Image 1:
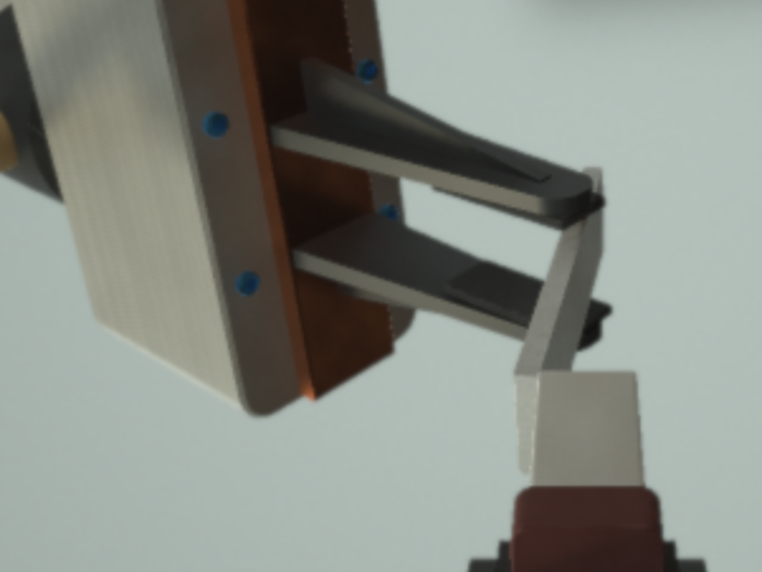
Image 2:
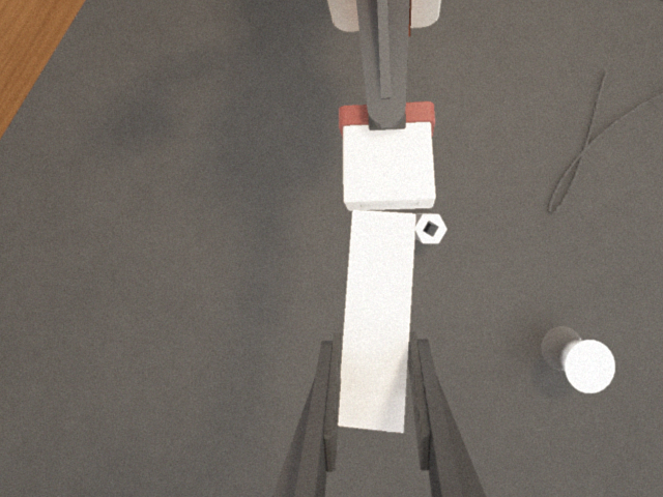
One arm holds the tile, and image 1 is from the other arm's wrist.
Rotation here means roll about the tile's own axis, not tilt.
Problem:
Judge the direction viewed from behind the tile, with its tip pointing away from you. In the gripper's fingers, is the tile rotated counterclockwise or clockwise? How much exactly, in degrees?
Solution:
counterclockwise, 4°
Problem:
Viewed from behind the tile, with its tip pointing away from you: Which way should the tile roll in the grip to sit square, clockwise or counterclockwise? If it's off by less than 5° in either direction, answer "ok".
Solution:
ok
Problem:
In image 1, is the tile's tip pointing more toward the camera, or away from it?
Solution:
toward
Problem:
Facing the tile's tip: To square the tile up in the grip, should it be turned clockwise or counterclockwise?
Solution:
counterclockwise
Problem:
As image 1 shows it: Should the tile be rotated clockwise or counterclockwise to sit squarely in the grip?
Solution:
counterclockwise
